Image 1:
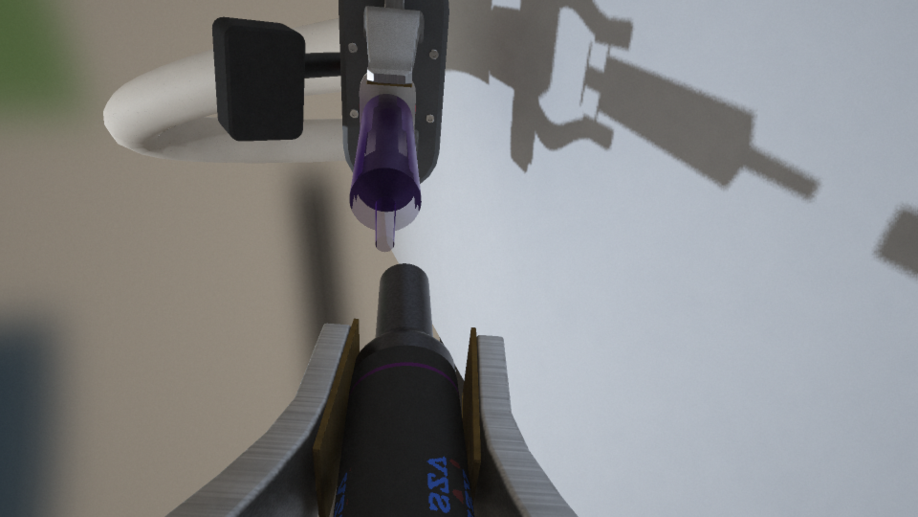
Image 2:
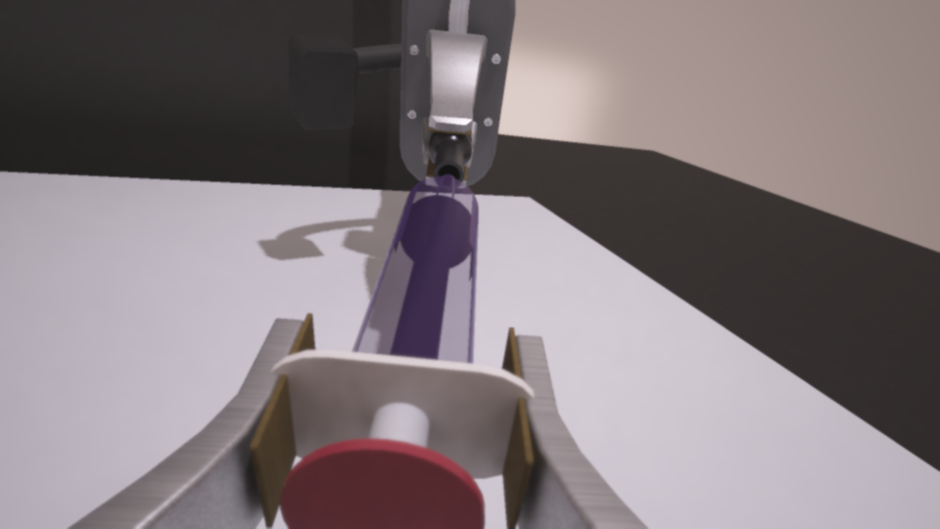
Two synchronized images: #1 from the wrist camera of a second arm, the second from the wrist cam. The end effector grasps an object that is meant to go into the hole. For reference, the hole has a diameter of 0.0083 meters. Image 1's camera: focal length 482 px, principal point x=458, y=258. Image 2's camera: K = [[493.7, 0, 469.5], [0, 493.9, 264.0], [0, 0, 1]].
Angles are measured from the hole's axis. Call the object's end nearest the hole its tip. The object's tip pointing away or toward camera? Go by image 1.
away
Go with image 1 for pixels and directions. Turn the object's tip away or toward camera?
toward
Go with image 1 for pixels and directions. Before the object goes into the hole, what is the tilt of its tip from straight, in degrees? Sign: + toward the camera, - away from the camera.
-3°
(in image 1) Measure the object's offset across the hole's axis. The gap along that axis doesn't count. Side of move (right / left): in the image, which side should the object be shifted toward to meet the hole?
Right
